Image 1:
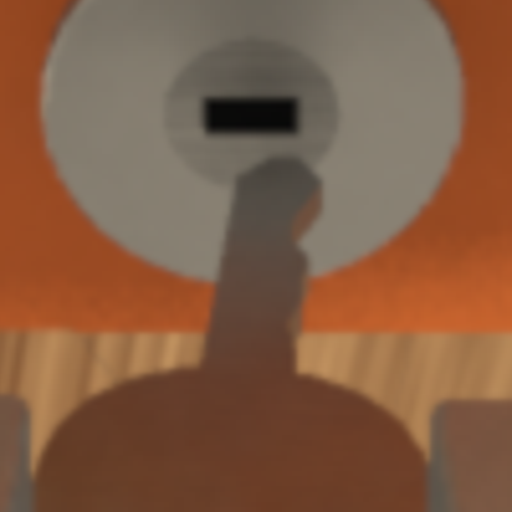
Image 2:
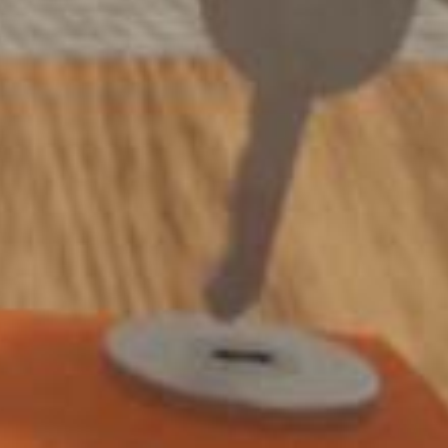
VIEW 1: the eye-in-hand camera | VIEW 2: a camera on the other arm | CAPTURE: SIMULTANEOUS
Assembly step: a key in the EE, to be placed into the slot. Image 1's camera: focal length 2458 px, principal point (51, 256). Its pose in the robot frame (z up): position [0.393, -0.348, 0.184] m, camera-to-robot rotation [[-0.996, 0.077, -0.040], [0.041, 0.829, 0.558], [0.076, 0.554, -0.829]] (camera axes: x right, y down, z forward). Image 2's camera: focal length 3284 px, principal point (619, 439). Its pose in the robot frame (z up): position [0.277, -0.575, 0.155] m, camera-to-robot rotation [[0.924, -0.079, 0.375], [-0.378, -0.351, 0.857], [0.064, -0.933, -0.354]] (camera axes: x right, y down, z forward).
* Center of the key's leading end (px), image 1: (286, 171)
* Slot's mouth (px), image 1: (251, 116)
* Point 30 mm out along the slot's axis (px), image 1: (253, 374)
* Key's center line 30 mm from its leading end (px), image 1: (242, 437)
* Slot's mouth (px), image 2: (243, 356)
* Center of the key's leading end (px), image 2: (219, 318)
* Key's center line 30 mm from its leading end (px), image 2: (293, 47)
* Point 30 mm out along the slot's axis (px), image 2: (289, 81)
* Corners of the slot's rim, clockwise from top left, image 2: (209, 350), (269, 354), (277, 363), (216, 359)
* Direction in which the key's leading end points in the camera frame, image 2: [-0.29, 0.92, 0.26]
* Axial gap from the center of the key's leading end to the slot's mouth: 3.2 mm
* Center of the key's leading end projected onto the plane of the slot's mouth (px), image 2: (215, 347)
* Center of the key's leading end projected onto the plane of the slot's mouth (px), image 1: (285, 146)
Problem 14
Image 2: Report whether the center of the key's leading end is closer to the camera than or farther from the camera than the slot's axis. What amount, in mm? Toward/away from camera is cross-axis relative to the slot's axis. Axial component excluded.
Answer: Farther, 1.6 mm
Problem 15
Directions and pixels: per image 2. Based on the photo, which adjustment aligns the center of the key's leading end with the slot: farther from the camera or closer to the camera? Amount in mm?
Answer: Closer, 1.6 mm
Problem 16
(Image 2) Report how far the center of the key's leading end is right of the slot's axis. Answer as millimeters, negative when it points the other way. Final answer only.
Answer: -3.1
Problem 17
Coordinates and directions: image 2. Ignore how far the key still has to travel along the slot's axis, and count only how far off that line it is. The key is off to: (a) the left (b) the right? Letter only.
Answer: a
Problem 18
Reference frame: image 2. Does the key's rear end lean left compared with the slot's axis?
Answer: No
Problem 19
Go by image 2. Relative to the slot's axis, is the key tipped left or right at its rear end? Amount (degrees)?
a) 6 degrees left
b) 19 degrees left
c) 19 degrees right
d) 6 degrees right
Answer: d
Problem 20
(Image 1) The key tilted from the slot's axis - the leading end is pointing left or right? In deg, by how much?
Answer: Right, 6 degrees
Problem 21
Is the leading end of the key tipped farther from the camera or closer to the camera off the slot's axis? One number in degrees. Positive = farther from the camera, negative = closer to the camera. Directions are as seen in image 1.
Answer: 0
